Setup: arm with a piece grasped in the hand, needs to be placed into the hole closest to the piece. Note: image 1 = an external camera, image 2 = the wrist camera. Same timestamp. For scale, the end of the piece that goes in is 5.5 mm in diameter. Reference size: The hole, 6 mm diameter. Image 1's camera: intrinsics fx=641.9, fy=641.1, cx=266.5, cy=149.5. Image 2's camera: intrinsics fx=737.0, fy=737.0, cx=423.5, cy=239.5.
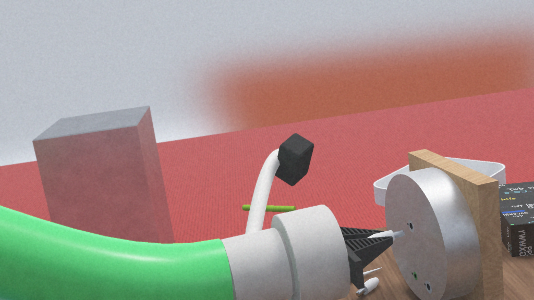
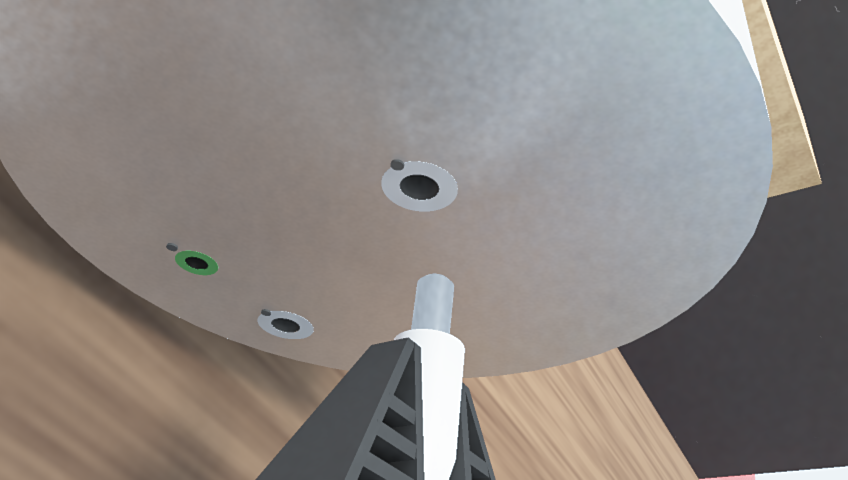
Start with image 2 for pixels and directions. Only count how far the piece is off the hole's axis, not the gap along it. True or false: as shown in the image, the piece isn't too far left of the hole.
True
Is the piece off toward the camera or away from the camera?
away from the camera
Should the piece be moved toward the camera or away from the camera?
toward the camera
